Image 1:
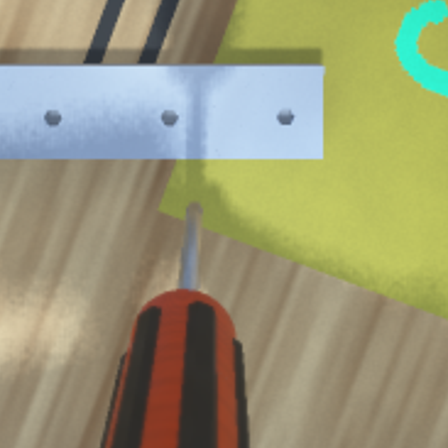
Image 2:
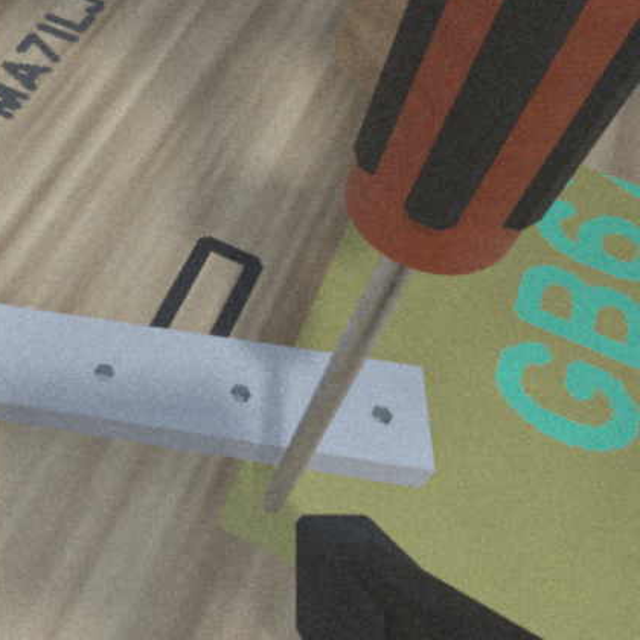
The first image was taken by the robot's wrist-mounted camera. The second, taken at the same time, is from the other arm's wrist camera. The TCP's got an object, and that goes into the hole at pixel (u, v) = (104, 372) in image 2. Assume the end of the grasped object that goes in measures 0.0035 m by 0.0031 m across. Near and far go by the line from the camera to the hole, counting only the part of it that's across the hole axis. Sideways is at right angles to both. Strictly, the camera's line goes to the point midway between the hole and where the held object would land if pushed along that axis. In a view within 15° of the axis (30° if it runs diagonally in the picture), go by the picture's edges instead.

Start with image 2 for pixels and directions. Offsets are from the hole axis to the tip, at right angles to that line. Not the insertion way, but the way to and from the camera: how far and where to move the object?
12 mm farther from the camera
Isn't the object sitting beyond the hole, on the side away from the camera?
No
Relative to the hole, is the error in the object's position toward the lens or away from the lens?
Toward the lens
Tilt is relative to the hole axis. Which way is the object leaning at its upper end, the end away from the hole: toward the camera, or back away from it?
Toward the camera
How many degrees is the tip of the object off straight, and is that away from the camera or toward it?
2.9°, away from the camera
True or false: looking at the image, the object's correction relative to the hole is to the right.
False
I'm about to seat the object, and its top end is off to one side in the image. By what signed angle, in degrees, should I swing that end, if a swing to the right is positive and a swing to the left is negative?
2.0°
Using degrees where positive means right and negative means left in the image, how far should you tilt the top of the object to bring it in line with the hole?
2.0°
